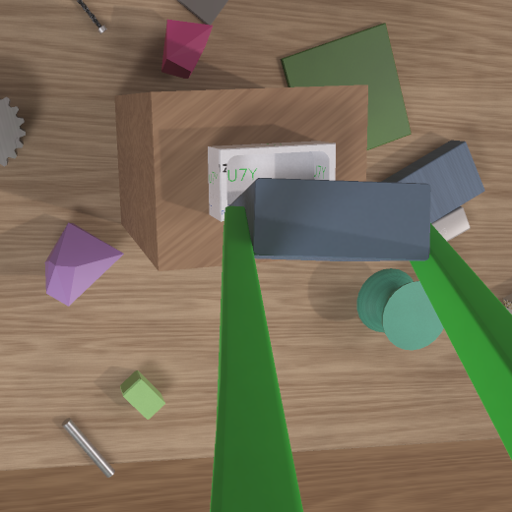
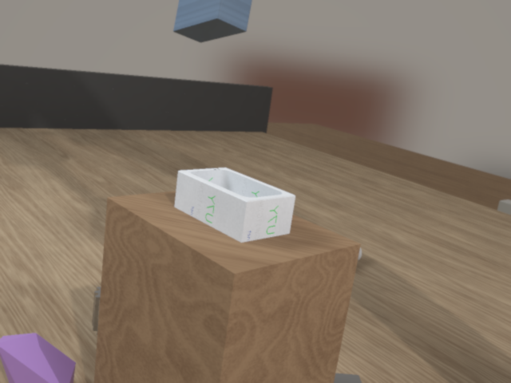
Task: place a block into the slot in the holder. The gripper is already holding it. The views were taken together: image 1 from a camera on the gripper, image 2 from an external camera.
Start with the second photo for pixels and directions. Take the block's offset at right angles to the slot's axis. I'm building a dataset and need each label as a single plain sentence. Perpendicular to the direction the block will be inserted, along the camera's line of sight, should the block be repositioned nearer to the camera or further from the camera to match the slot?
It should be repositioned nearer to the camera.
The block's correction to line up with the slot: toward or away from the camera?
Toward
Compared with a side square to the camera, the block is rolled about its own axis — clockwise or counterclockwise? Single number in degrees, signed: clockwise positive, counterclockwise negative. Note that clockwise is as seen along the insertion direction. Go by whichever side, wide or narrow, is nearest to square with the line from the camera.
-31.3
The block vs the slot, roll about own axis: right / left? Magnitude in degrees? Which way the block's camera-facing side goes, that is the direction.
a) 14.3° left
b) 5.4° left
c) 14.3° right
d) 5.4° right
b
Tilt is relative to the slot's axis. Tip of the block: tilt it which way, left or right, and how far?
3.4° to the right
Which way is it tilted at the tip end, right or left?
left
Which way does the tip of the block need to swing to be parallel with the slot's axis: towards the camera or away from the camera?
away
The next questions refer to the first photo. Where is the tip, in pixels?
[284, 233]
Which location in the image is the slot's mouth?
[278, 182]
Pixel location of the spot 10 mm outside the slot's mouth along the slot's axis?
[288, 185]
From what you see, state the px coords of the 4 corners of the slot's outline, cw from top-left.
[226, 155], [329, 150], [329, 207], [227, 214]
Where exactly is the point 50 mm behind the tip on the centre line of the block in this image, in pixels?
[323, 223]
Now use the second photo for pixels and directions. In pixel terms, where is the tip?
[208, 31]
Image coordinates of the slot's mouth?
[235, 182]
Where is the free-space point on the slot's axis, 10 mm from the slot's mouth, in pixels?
[238, 159]
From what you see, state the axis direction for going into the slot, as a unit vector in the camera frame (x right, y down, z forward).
[-0.14, 0.96, 0.25]
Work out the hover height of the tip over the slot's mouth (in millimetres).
59.7 mm
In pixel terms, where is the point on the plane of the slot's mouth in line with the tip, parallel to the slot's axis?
[192, 171]
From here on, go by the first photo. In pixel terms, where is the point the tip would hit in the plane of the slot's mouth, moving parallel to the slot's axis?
[226, 204]
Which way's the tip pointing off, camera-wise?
Away from the camera.
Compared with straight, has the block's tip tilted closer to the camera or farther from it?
Farther from the camera.
